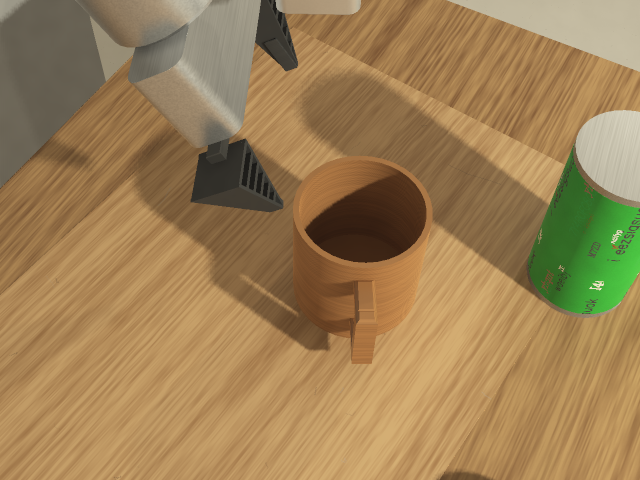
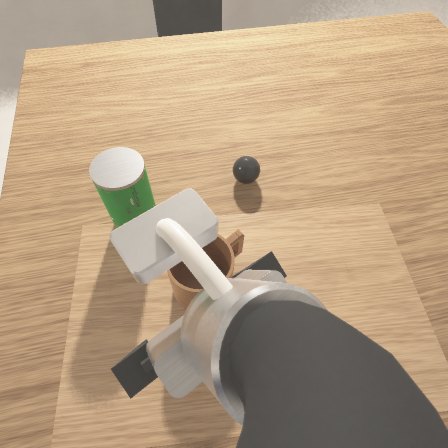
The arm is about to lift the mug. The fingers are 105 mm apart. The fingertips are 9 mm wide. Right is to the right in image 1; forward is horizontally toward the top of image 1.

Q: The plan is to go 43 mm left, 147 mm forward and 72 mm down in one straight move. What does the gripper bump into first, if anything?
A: Nothing
